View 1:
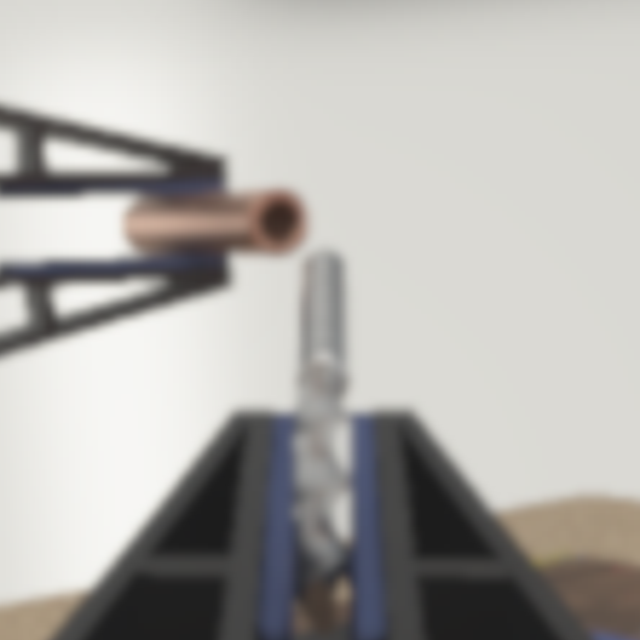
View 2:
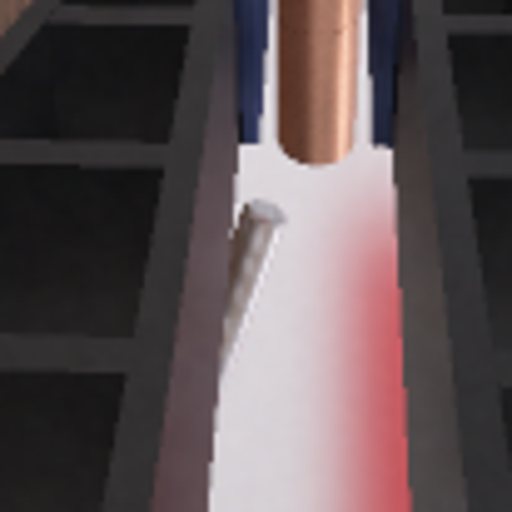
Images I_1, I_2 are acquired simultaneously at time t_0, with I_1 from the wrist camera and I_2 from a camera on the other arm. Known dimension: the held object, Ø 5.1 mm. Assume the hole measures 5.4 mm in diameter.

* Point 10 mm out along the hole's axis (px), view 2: [314, 199]
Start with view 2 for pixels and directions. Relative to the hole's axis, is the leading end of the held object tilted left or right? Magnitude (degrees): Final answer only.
Right, 19°
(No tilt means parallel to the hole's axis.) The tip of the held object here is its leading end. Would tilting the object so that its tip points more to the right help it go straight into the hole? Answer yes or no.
no
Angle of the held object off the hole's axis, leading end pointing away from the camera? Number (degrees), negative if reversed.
26
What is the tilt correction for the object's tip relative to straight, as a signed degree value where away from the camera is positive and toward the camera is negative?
-26°
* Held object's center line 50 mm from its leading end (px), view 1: [322, 473]
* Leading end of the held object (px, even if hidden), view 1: [324, 268]
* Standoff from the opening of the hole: 11.9 mm
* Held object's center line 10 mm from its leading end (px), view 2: [238, 287]
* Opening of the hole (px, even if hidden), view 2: [316, 137]
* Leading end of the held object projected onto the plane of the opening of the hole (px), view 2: [264, 136]
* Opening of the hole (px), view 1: [280, 222]
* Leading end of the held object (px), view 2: [266, 209]
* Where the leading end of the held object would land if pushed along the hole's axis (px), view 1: [280, 266]
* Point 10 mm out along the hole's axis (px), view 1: [316, 221]
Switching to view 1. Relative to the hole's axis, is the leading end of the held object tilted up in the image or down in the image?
Up
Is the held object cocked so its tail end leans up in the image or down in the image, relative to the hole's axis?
Down
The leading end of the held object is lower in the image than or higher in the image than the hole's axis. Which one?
Lower
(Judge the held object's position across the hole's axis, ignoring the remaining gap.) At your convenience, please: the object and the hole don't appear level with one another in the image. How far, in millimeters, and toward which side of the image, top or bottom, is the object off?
Toward the bottom, 5.3 mm
